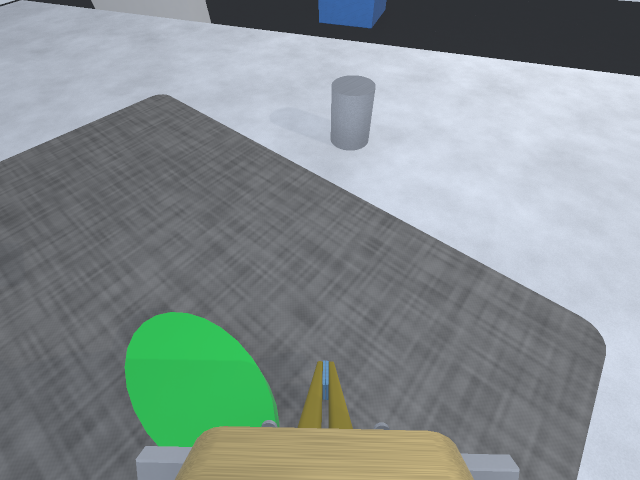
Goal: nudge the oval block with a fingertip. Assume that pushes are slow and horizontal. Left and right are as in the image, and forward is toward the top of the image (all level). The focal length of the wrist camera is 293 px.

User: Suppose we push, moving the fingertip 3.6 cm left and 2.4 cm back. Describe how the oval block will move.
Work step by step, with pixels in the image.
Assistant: The push goes from [325, 367] to [247, 423].
In the image, it goes mostly left.
The center of mass is at [201, 386].
The push's line passes below the center of mass.
Pushing left, below the center of mass, turns it clockwise.
Answer: It slides, and turns clockwise by about 20° (seen from above).

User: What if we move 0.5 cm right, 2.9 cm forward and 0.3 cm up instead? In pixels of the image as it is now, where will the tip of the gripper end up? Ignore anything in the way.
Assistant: [334, 311]

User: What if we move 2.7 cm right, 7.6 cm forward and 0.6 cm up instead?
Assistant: [365, 240]
